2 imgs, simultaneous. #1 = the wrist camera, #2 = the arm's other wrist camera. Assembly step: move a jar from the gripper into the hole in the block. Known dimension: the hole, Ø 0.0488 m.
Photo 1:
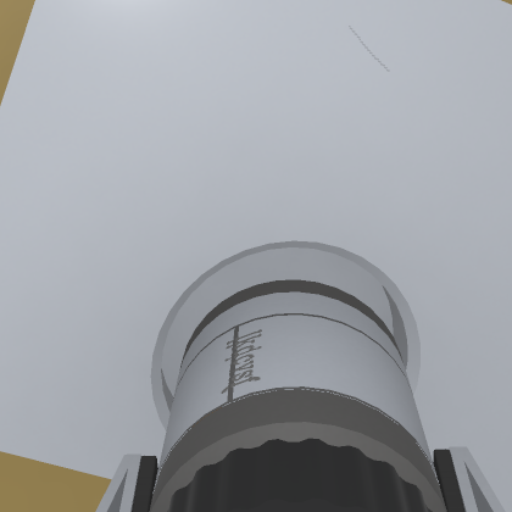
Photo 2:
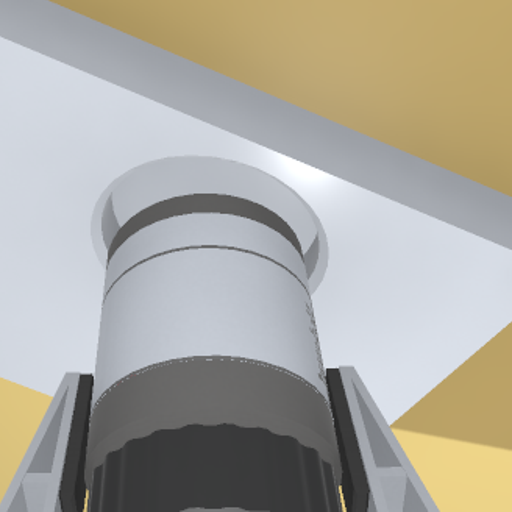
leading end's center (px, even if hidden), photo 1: (291, 378)
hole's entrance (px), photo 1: (288, 370)
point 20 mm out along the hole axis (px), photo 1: (309, 426)
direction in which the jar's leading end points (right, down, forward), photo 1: [0.03, -0.26, 0.96]
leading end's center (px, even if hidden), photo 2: (204, 259)
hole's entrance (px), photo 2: (206, 248)
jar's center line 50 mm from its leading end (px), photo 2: (212, 488)
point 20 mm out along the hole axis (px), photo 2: (193, 321)
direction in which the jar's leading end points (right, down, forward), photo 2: [0.01, -0.59, 0.80]
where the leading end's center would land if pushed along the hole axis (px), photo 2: (206, 248)
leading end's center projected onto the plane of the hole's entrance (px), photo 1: (288, 370)
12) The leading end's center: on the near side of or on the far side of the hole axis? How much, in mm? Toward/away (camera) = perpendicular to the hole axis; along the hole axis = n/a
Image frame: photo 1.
0.0 mm
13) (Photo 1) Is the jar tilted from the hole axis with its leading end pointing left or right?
right
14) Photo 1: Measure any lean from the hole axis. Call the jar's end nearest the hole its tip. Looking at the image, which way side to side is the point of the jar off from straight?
Right
